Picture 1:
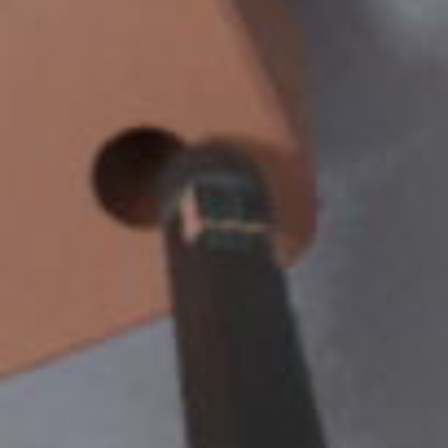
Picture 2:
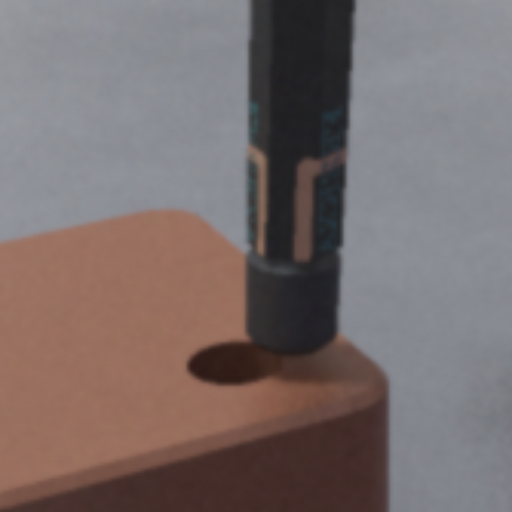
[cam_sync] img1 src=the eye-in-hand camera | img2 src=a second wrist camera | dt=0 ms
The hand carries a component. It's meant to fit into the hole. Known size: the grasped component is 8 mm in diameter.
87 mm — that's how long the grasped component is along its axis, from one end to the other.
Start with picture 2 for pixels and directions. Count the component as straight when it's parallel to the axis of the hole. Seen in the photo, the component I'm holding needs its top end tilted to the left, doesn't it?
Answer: Yes
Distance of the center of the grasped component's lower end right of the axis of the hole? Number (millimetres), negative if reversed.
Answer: 5.0
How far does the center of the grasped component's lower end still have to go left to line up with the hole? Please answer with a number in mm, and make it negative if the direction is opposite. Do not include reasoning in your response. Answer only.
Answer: 5.0
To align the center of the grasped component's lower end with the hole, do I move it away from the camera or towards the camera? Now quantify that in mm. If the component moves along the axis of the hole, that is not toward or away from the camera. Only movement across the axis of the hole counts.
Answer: away, 0.2 mm
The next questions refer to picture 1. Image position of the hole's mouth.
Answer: (146, 178)
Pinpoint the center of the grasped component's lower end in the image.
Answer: (211, 189)
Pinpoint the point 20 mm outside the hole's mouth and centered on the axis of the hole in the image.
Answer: (134, 286)
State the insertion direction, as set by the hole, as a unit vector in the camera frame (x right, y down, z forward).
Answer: [0.09, -0.35, 0.93]
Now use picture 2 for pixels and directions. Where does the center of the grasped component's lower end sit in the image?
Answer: (291, 341)
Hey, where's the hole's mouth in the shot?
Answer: (235, 362)
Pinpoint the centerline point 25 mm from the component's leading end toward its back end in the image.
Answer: (301, 40)
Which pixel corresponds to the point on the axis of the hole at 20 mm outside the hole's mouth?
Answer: (219, 135)
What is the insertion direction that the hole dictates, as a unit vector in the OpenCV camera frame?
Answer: [0.07, 0.82, 0.57]
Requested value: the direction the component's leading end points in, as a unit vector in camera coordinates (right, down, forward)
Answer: [0.00, 0.83, 0.55]
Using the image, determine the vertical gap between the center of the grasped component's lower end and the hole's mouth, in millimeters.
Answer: 1.8 mm
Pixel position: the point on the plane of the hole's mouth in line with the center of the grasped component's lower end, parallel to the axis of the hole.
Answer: (291, 360)
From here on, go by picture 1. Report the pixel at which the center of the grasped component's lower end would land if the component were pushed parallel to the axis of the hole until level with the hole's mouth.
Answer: (211, 181)
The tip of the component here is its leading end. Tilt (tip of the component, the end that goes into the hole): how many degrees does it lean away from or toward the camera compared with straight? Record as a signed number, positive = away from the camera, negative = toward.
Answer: 2°
